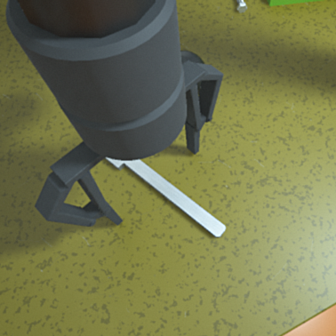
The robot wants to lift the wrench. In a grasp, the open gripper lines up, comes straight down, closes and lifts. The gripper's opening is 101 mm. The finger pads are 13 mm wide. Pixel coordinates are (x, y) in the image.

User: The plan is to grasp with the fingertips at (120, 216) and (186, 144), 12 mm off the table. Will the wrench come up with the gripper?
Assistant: No
